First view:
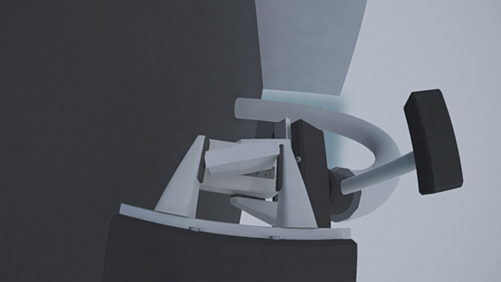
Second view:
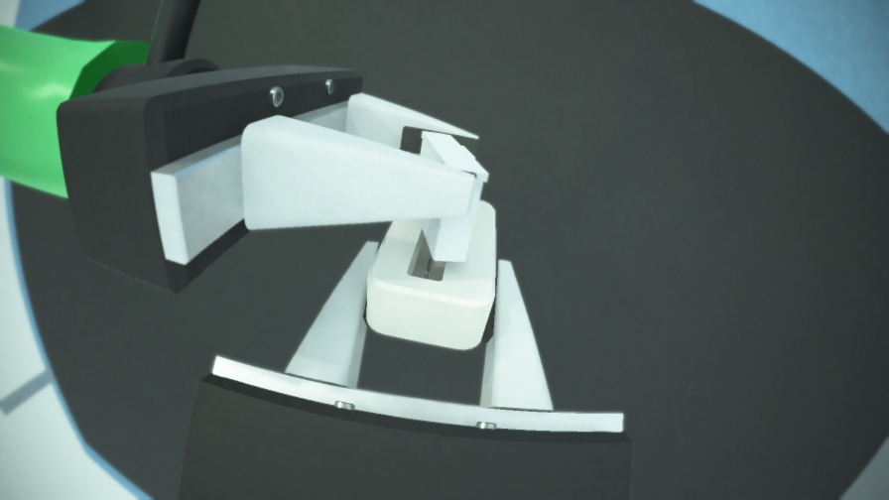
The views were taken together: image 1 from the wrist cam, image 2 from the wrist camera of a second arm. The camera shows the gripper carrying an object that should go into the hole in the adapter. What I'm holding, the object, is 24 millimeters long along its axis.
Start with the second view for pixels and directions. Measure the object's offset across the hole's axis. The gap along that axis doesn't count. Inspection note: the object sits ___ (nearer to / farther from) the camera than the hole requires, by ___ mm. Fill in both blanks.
Farther from, 3 mm

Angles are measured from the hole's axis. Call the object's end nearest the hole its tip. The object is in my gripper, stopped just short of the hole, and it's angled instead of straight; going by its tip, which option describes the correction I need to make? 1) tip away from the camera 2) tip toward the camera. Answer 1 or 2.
1

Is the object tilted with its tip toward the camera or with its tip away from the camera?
It's tilted 5° with its tip toward the camera.

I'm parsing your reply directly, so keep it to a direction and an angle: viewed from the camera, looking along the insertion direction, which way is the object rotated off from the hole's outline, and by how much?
counterclockwise 18°

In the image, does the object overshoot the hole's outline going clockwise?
No.

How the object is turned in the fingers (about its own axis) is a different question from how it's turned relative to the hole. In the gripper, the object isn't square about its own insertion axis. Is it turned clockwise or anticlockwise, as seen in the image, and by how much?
anticlockwise, 18°

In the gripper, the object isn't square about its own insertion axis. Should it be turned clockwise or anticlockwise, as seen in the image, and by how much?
clockwise, 18°
